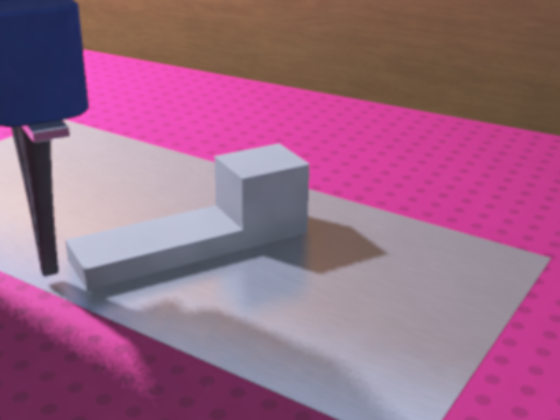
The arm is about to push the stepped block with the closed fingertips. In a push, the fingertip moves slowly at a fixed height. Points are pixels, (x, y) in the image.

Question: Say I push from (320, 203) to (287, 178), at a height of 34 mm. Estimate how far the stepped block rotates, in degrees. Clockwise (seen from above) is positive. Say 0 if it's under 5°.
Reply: -18

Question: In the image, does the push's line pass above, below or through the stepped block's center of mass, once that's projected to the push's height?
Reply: Above it

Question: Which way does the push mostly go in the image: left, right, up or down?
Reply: left
